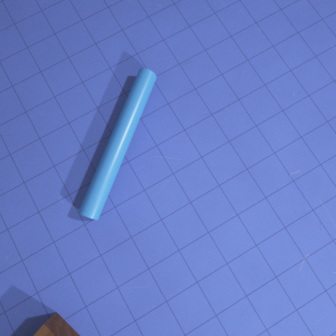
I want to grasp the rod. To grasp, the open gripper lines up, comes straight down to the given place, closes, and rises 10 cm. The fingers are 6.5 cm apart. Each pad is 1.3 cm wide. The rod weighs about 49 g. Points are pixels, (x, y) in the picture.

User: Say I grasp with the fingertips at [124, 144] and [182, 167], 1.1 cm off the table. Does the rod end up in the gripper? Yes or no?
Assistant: No
